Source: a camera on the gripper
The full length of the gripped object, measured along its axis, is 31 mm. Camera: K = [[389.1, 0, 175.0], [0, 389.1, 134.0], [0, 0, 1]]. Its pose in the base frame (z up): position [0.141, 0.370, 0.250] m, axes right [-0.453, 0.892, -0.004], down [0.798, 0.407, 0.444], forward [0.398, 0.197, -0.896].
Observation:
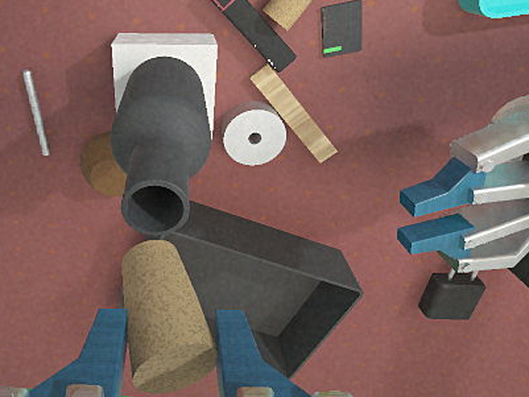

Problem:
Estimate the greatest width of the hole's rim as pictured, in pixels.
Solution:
57
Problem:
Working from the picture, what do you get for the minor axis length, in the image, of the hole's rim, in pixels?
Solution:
46
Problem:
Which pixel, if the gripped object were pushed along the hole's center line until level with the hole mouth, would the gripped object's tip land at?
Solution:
(154,207)
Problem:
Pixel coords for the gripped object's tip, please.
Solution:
(150,259)
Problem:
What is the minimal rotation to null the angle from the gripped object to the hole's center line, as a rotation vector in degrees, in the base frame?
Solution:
[16, 0, 0]
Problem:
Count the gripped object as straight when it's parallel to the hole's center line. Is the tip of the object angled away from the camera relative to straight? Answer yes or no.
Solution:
no
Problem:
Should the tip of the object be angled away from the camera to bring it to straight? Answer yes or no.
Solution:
yes
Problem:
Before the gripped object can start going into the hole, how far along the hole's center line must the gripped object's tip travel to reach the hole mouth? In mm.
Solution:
24.4 mm
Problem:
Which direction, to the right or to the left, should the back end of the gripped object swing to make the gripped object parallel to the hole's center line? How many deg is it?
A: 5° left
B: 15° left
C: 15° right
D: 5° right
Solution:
B
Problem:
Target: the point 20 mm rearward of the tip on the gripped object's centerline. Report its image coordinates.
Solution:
(166,325)
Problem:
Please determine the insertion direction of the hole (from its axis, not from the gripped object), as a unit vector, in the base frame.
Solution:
[0.00, 0.00, -1.00]
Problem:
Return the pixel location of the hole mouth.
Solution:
(155,209)
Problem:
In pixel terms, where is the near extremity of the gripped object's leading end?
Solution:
(152,240)
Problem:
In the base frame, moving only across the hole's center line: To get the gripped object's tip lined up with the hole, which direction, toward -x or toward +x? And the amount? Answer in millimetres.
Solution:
0.7 mm +x
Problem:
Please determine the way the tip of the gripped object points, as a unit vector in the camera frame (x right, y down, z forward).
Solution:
[-0.25, -0.54, 0.80]
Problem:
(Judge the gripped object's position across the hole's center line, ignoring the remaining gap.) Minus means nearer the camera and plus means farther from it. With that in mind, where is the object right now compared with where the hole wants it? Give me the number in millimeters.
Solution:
-0.8 mm
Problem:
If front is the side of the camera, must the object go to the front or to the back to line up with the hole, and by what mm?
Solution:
To the back, 0.8 mm.
